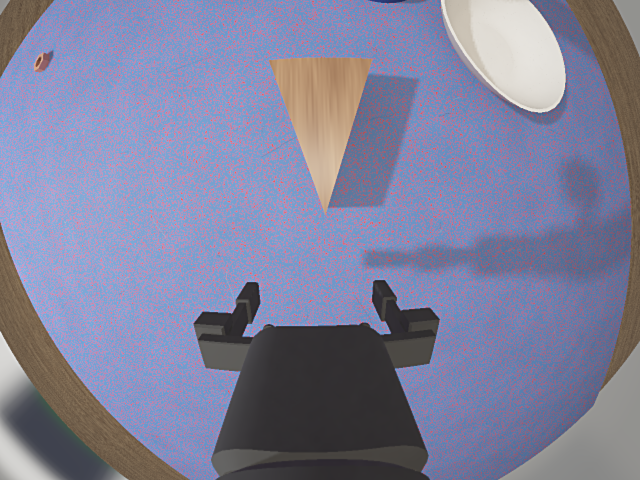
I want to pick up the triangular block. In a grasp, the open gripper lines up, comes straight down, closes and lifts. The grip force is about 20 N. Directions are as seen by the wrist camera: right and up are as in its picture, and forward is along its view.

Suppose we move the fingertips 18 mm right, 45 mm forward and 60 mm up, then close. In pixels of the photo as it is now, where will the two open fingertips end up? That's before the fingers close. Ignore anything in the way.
(296, 203) and (383, 202)

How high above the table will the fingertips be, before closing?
14 mm

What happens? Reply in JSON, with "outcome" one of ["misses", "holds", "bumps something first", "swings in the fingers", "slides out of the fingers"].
{"outcome": "holds"}
